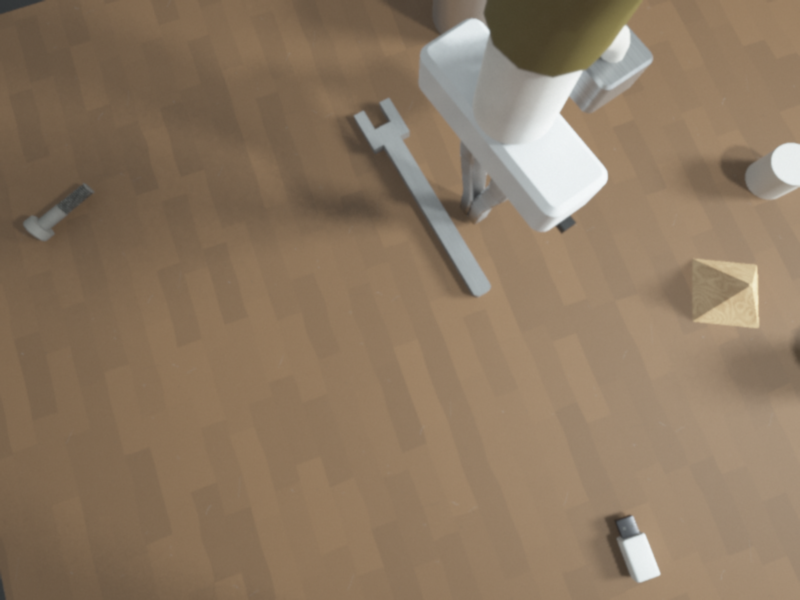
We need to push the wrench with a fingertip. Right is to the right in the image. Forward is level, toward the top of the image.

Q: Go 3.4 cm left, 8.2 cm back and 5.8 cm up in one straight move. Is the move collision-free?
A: Yes
